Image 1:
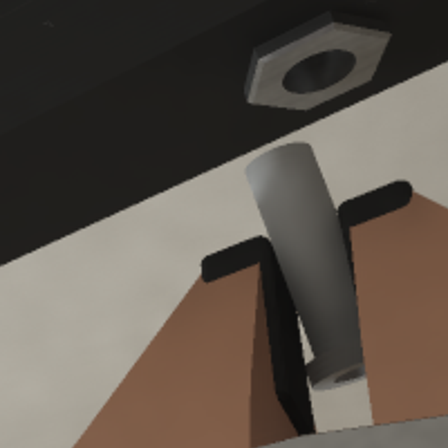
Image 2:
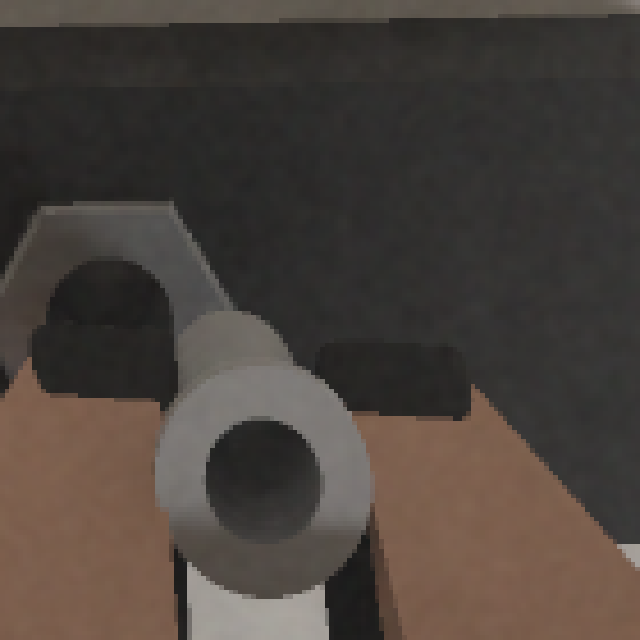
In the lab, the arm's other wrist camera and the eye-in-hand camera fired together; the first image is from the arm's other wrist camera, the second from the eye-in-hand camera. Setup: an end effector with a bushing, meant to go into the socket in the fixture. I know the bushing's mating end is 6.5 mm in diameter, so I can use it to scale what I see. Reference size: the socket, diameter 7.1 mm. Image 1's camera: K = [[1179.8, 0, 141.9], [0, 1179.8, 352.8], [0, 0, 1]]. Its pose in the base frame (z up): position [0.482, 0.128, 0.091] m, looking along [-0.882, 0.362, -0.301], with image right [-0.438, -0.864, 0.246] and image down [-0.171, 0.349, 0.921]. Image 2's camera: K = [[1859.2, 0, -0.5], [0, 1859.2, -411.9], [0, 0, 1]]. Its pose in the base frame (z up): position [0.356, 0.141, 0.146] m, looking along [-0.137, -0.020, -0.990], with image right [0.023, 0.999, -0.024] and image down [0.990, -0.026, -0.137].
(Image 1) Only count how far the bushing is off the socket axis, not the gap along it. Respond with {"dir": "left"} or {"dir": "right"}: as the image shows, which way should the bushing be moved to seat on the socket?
{"dir": "right"}
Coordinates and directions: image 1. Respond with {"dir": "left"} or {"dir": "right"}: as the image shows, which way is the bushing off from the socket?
{"dir": "left"}
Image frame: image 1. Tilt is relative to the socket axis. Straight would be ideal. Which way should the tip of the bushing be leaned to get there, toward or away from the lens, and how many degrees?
Away from the lens, 4°
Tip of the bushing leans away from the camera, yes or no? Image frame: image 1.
No
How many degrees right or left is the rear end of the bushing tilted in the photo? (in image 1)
3° right.
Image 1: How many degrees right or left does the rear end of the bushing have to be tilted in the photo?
3° left.
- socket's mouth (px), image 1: (319,72)
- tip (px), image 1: (278,160)
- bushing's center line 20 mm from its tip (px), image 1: (354,360)
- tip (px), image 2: (230,376)
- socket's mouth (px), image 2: (109,323)
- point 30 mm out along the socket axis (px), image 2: (136,517)
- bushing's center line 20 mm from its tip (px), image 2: (260,473)
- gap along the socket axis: 7 mm
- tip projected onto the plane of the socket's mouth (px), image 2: (218,341)
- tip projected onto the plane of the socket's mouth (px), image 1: (257,95)
